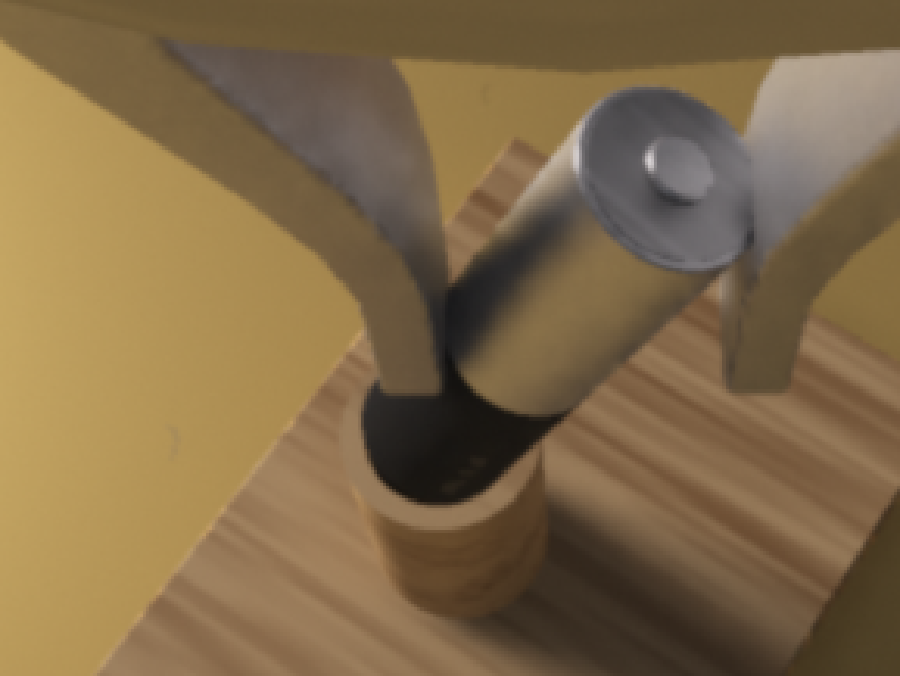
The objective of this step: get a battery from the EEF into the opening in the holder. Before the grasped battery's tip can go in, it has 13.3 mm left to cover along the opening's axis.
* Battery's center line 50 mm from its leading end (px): [674, 175]

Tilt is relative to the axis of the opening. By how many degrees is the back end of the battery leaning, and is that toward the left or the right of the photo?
22.8°, toward the right.

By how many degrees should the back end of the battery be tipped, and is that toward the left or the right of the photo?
22.8°, toward the left.
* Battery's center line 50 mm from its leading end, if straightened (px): [376, 155]
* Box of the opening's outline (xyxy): [364, 363, 517, 506]
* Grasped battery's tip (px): [435, 430]

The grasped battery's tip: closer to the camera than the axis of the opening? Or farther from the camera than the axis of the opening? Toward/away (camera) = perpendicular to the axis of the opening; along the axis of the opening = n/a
Closer

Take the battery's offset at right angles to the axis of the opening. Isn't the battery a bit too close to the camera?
Yes
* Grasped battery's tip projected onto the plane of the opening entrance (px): [446, 479]
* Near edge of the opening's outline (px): [455, 504]
